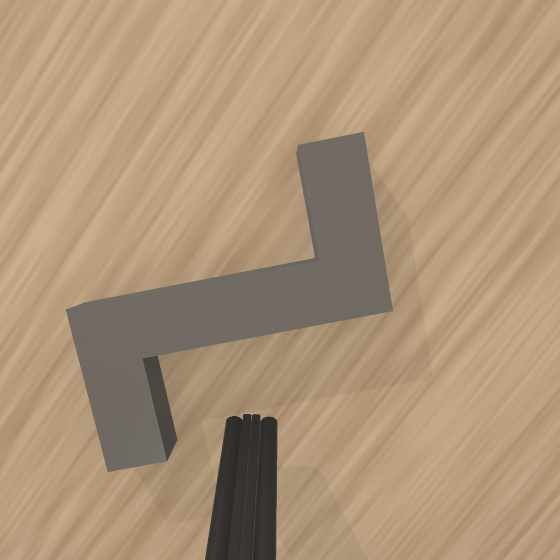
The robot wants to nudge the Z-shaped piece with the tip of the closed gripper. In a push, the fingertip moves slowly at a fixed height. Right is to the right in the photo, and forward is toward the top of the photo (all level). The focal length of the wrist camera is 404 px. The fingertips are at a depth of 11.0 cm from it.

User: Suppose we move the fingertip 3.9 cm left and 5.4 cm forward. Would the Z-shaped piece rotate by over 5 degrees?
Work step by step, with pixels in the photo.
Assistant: The push goes from (252, 437) to (99, 237).
In the photo, it goes mostly up.
The center of mass is at (232, 306).
The push's line passes left of the center of mass.
Pushing up, left of the center of mass, turns it clockwise.
Answer: Yes

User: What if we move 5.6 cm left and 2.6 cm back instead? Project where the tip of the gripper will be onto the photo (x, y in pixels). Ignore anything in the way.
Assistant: (51, 525)

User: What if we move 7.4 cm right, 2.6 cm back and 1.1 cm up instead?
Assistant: (542, 555)

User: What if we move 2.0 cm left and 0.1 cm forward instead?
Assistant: (179, 432)
